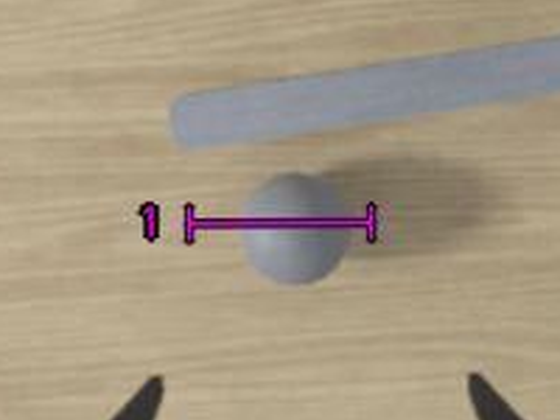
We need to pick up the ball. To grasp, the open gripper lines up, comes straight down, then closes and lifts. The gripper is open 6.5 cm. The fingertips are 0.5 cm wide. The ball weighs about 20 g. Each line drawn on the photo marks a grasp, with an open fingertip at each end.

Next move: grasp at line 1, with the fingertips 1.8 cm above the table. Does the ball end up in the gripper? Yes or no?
Yes
